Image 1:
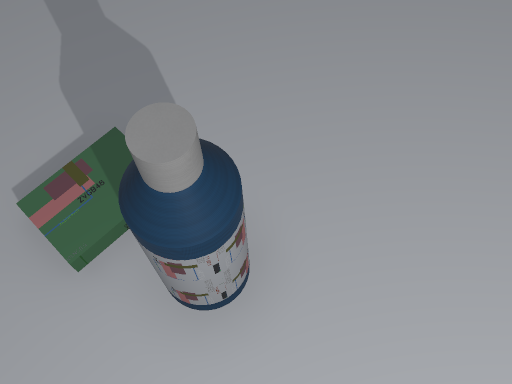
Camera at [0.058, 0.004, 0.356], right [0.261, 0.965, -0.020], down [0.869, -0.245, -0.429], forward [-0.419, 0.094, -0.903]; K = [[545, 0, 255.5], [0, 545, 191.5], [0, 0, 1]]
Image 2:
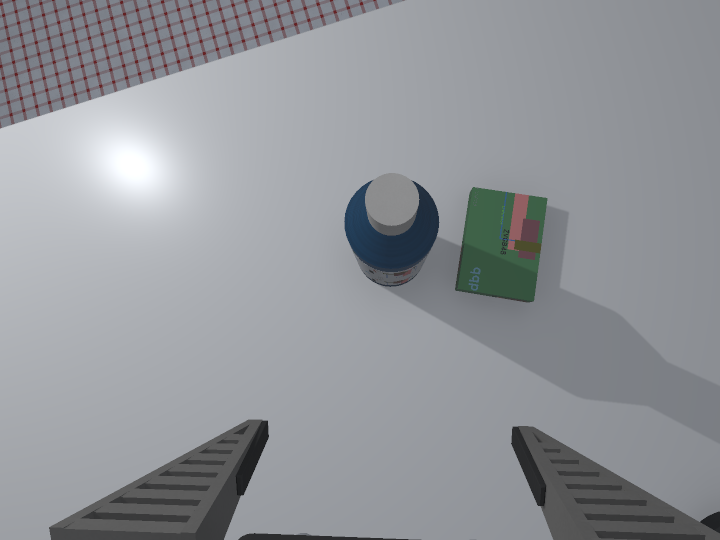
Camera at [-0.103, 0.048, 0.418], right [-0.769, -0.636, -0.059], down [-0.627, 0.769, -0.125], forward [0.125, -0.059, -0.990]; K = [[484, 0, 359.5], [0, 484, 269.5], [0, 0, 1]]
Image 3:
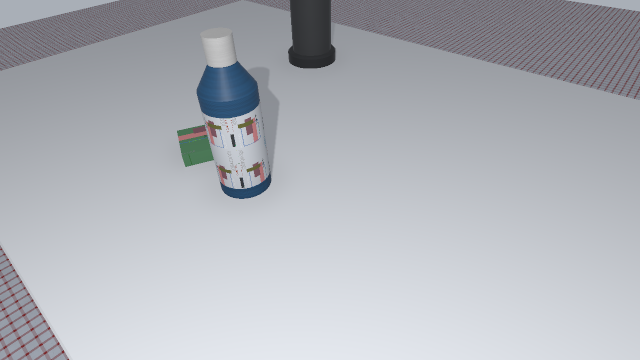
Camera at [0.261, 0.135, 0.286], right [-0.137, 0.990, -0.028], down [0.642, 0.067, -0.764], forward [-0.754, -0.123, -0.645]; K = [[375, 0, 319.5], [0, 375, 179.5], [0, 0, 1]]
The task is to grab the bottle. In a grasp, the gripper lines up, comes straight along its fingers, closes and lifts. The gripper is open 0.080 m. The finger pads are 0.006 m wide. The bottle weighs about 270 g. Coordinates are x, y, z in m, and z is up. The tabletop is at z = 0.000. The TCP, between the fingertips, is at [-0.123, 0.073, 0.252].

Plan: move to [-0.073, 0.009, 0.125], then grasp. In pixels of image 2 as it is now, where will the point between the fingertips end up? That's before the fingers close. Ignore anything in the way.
[391, 251]

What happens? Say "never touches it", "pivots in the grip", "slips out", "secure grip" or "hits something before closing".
slips out

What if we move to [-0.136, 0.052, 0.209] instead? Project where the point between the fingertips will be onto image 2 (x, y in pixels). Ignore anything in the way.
[443, 389]

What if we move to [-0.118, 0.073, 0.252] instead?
[375, 420]
